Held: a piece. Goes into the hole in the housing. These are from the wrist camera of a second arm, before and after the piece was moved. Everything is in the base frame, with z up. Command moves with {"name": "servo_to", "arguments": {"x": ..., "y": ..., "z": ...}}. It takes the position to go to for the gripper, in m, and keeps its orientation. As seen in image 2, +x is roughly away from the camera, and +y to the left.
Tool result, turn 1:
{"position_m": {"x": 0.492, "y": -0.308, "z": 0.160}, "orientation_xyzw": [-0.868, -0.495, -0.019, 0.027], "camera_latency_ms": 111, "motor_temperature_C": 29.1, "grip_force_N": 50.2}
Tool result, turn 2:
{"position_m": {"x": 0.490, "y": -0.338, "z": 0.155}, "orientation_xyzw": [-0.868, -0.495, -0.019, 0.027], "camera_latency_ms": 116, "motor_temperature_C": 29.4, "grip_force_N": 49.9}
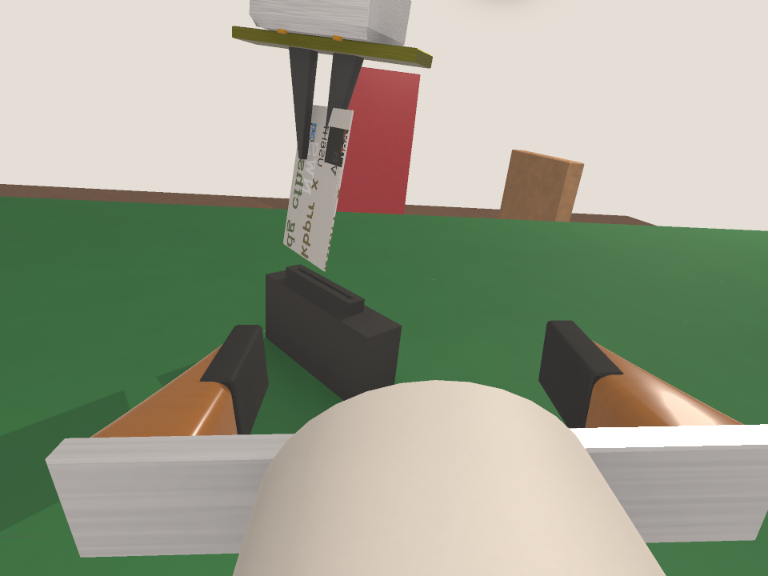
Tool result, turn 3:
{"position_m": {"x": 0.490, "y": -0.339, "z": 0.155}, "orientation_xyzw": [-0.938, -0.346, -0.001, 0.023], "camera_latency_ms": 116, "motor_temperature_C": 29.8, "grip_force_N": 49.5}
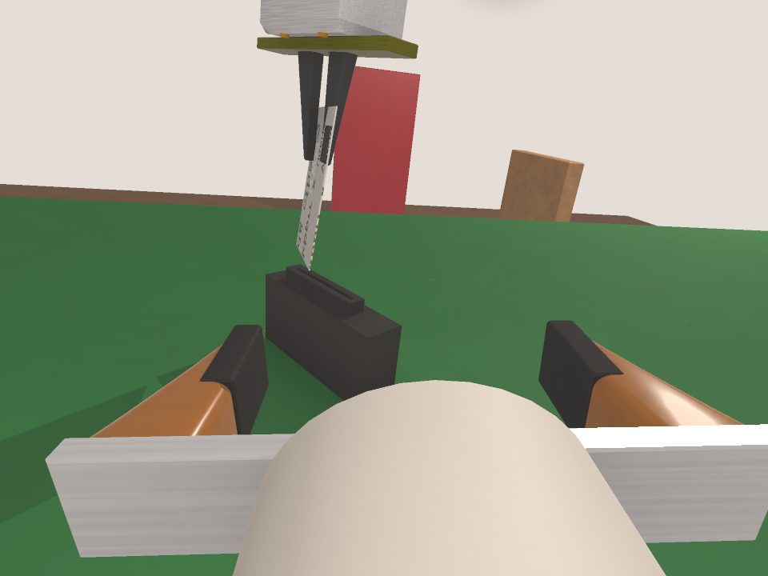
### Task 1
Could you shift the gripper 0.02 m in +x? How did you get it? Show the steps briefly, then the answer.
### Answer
Now at {"x": 0.490, "y": -0.339, "z": 0.155}
Move by {"x": 0.020, "y": 0.000, "z": 0.000}
x: 0.490 + 0.020 = 0.510
y: -0.339 + 0.000 = -0.339
z: 0.155 + 0.000 = 0.155
So: {"name": "servo_to", "arguments": {"x": 0.510, "y": -0.339, "z": 0.155}}

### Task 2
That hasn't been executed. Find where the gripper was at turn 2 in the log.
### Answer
{"x": 0.490, "y": -0.338, "z": 0.155}
